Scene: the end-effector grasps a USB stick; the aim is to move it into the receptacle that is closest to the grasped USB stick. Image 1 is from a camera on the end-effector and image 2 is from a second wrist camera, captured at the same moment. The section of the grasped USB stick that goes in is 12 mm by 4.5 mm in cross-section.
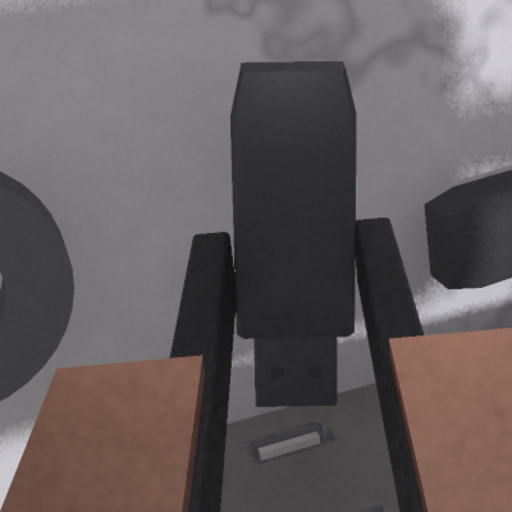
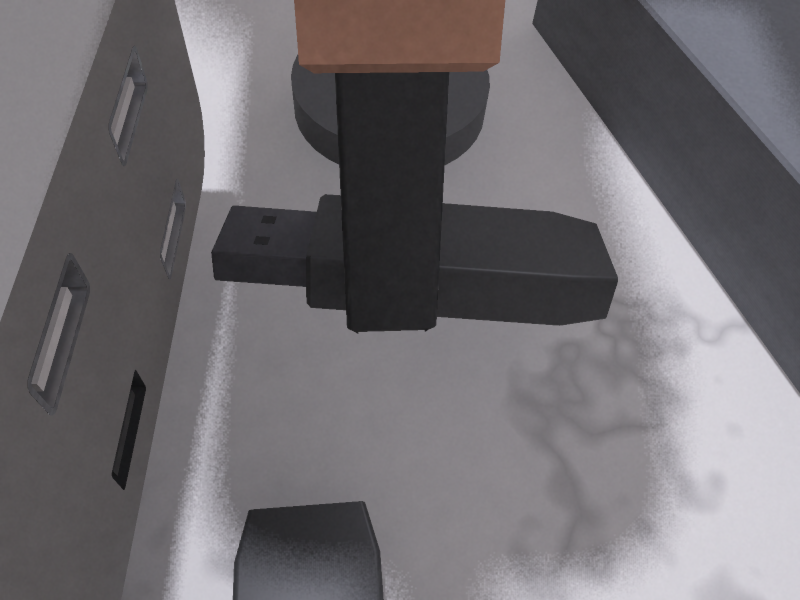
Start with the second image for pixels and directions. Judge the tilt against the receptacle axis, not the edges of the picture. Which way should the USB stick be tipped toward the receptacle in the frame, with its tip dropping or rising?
dropping

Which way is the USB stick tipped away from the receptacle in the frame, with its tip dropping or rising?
rising

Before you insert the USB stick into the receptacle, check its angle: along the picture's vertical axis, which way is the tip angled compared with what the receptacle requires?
Up

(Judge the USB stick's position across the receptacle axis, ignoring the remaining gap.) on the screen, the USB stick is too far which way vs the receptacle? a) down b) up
a

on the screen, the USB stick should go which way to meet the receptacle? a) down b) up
b
